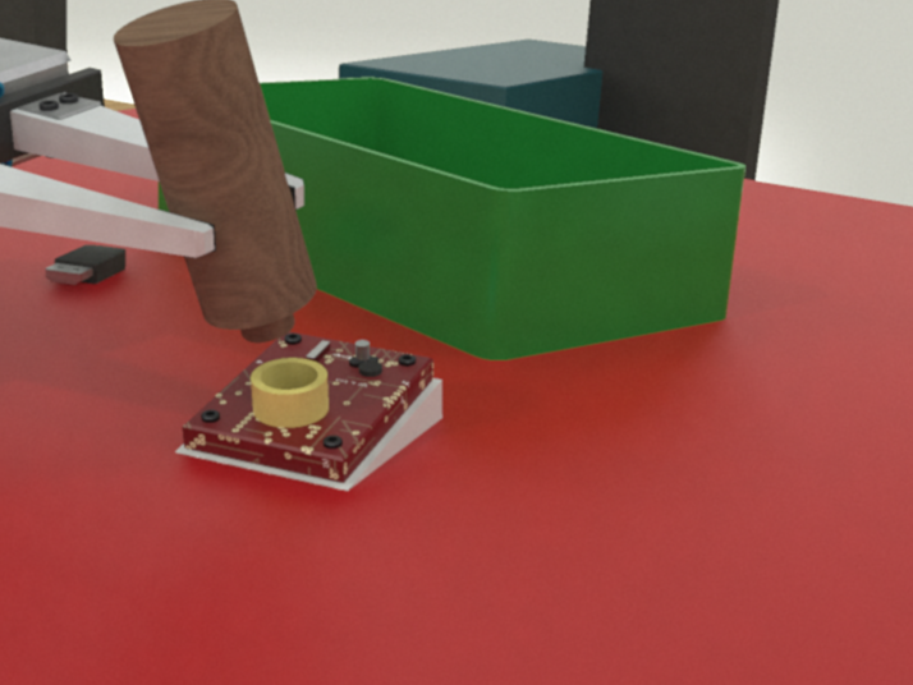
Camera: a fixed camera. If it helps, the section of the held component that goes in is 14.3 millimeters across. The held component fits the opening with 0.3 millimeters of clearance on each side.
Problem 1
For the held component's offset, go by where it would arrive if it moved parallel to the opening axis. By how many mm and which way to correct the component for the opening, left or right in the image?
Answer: 4.4 mm right

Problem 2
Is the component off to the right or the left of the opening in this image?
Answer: The left

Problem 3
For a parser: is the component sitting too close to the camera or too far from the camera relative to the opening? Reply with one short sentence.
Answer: It is too far from the camera.

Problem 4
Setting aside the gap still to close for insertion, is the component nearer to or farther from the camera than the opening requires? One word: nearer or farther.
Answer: farther

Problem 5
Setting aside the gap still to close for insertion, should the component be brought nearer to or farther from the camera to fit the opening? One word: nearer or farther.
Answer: nearer

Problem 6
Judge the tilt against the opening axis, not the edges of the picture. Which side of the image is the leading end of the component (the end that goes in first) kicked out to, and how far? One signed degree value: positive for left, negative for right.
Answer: -12°
